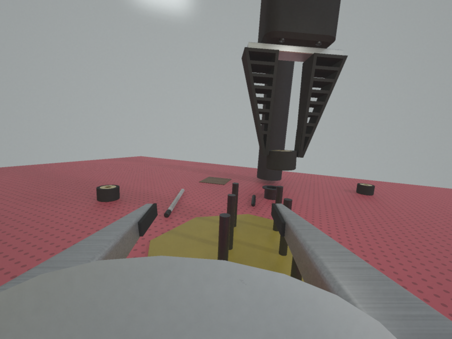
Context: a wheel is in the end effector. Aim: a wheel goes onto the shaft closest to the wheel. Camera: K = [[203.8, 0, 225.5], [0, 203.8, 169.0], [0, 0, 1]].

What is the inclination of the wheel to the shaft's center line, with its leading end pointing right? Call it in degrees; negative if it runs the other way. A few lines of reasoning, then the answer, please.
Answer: Leading end at (280, 168)
10 mm back along its center line: (281, 159)
If it were straight, that would be at (281, 159)
The difference has a component of 0.4 px left
At about 0.95 px/mm, that's 0.4 / 0.95 = 0.4 mm
Its rear end leans asin(0.4 / 10) = 2° that way, so its leading end points right
So: 2
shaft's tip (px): (279, 186)
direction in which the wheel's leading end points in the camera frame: [-0.01, 0.99, 0.15]
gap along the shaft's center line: 19.9 mm
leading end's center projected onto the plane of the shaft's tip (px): (279, 186)
